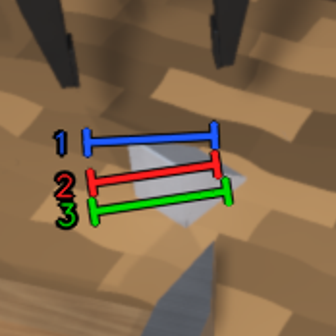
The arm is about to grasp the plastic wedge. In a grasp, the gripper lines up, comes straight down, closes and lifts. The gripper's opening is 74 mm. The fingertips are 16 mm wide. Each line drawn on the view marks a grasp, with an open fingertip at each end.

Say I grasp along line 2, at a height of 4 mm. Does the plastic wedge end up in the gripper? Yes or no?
No
